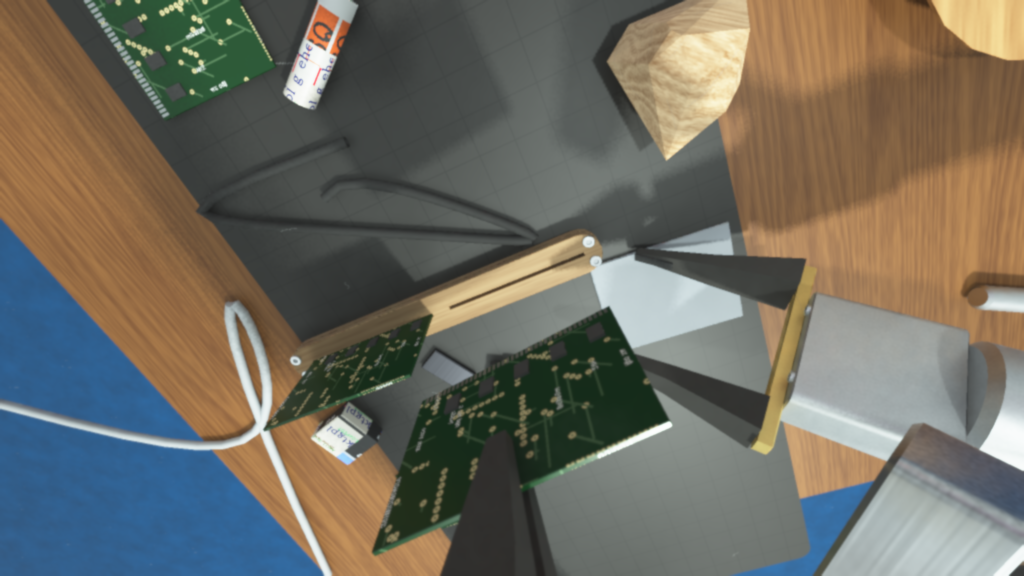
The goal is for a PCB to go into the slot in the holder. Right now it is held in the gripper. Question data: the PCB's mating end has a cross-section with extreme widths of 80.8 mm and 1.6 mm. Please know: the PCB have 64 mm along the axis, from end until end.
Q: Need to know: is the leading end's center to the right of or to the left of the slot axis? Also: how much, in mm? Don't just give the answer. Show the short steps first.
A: Leading end at (512,356), slot at (515,281)
Gap along the axis ≈ 80.9 mm
Pushed straight in, it lands at (512,274)
Its miss has a component of 2.3 px to the left
Scale that way ≈ 1.82 px/mm
Offset = 2.3 / 1.82 = 1.3 mm
Answer: Left, 1.3 mm
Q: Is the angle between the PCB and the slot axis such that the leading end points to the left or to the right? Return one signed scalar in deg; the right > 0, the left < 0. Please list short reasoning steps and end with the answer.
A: Leading end at (512,356)
30 mm back along its center line: (512,405)
If it were straight, that would be at (512,410)
The difference has a component of 0.3 px to the left
At about 3.22 px/mm, that's 0.3 / 3.22 = 0.1 mm
Its tail end leans asin(0.1 / 30) = 0° that way
Answer: 0
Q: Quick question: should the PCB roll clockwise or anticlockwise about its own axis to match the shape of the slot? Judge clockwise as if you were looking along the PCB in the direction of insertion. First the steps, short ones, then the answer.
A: Across its leading end, its midline runs from (427,400) to (605,309)
Matched to the slot, that would run from (421,391) to (610,319)
So it's rolled about 7° anticlockwise
Answer: Clockwise
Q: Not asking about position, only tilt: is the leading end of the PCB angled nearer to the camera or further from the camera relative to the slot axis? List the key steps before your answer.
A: If it were straight, the PCB would be seen about 33° from end-on
It's seen about 30° from end-on
Its tail end leans 33 - 30 = 3° nearer to the camera, so its leading end points further from the camera
Answer: Further
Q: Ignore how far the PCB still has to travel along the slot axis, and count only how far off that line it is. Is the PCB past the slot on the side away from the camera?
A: No
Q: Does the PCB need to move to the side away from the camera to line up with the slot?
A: Yes
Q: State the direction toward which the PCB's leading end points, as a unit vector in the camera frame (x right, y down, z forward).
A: [0.01, -0.36, 0.93]
